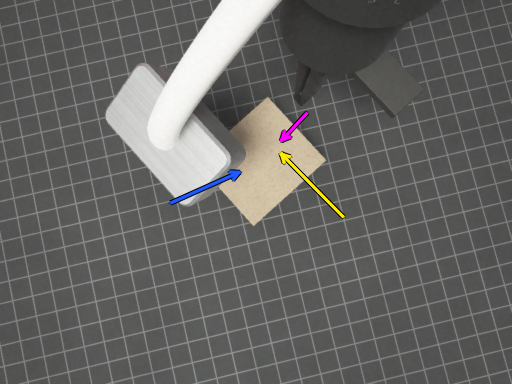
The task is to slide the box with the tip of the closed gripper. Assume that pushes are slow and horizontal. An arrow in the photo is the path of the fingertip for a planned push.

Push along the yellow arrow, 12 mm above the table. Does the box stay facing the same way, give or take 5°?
No.

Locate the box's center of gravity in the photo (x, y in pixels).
(260, 163)
